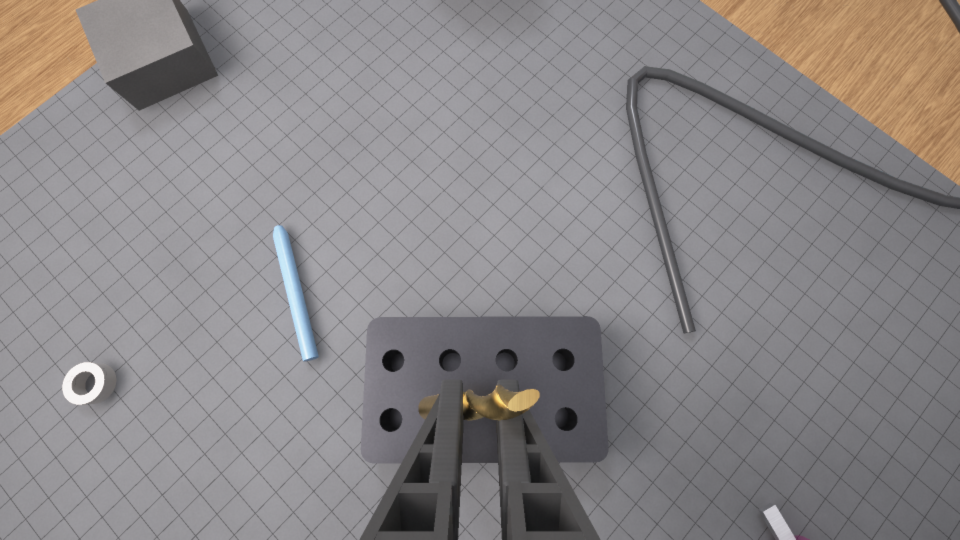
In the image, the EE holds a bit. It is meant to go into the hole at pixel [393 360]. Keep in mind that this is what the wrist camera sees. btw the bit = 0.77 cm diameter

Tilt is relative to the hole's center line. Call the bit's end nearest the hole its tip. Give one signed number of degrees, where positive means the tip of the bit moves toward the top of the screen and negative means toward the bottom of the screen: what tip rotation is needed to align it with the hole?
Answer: 3
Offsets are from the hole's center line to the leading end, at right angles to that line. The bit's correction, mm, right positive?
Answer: -14.6 mm
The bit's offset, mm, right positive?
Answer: 14.6 mm
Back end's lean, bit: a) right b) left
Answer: a
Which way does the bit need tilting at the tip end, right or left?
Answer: Right
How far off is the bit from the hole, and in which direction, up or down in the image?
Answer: 16.1 mm down
